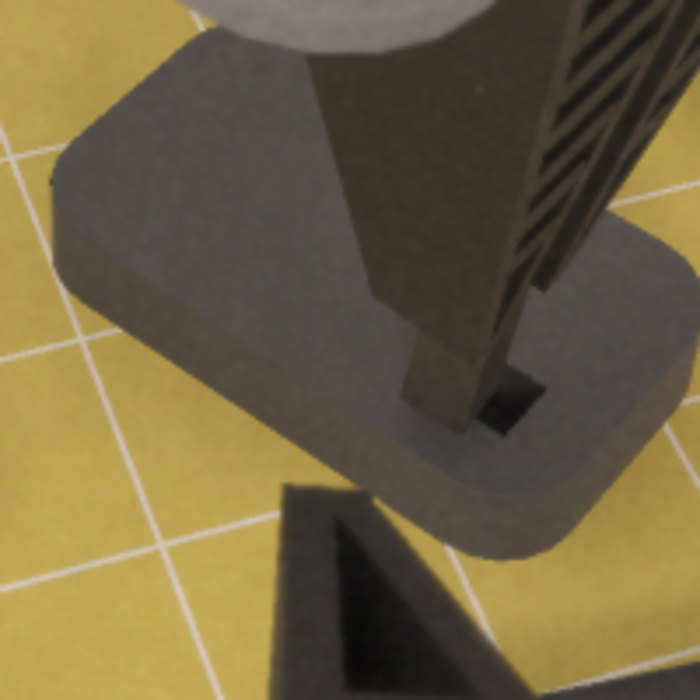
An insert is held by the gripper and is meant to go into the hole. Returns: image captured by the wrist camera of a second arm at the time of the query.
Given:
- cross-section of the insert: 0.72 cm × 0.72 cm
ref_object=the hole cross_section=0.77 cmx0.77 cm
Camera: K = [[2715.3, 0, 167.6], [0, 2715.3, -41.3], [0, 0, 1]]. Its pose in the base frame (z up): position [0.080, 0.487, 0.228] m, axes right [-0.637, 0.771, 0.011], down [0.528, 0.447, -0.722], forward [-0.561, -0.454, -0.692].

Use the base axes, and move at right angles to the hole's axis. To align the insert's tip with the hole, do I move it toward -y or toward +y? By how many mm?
+y, 3.1 mm
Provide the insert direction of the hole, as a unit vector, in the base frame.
[0.00, 0.00, -1.00]
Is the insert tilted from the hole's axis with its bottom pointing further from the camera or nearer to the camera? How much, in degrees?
0 deg
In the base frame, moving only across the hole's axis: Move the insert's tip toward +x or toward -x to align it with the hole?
-x
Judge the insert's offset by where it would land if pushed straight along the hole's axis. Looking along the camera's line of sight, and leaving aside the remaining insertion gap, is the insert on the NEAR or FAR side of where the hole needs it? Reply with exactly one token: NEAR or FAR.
NEAR
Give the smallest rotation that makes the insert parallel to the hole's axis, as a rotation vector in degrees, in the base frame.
[5, 3, 0]
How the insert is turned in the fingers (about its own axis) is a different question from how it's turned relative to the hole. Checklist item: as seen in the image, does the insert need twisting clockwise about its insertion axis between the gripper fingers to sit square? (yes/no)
Yes
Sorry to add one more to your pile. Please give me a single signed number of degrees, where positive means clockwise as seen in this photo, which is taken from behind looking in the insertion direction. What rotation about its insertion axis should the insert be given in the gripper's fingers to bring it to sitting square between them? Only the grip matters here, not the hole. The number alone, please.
6
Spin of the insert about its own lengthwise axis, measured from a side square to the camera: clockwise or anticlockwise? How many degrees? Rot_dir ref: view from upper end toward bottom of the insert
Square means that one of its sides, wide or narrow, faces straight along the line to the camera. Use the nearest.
clockwise, 16 deg
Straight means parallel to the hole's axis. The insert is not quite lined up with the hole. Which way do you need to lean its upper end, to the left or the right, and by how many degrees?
To the left, 6°
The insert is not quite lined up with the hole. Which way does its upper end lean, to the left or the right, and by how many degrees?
To the right, 6°
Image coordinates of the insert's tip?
[448, 393]
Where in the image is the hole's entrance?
[494, 391]
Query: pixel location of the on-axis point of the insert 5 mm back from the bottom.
[457, 363]
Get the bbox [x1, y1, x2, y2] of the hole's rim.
[440, 348, 547, 436]
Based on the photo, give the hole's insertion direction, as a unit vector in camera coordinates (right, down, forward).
[-0.01, 0.72, 0.69]
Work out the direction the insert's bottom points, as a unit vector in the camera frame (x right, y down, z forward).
[-0.11, 0.70, 0.70]
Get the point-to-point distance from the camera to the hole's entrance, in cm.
27.5 cm
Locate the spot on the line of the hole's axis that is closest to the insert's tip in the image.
[494, 387]
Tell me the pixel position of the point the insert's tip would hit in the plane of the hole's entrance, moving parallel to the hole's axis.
[447, 397]
